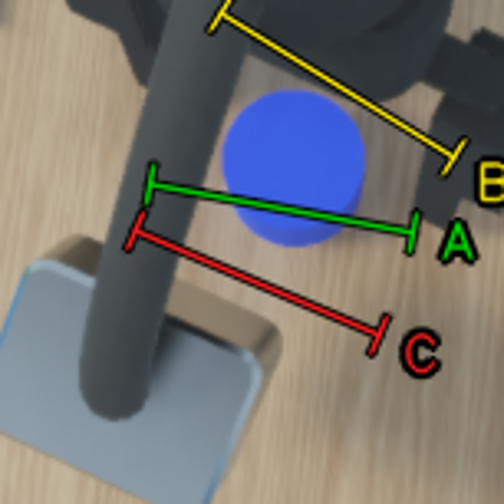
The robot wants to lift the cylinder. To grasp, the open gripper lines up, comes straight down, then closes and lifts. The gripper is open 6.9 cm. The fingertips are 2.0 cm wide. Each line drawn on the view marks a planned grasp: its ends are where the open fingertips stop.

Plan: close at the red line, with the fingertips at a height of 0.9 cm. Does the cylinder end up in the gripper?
No.
